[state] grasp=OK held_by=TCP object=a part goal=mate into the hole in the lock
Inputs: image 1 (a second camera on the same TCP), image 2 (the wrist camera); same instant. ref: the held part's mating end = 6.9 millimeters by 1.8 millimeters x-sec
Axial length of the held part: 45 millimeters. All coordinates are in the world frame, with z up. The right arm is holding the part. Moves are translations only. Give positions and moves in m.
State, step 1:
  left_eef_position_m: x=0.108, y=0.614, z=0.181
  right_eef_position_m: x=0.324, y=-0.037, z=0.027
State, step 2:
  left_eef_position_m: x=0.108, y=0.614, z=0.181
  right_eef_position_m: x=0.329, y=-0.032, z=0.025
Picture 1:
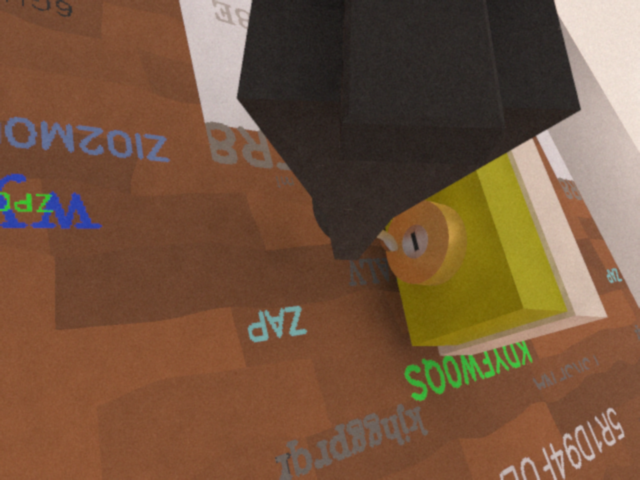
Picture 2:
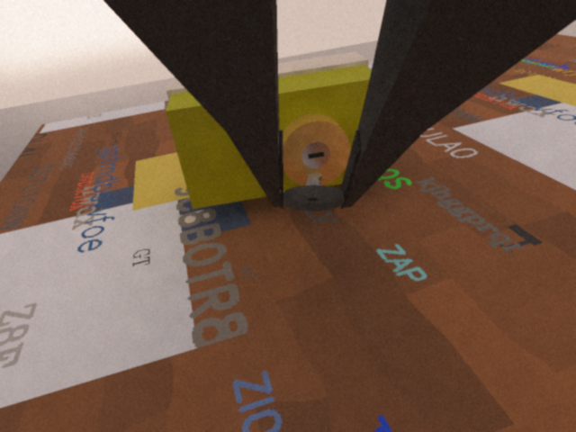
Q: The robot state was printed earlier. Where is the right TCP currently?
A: x=0.329, y=-0.032, z=0.025
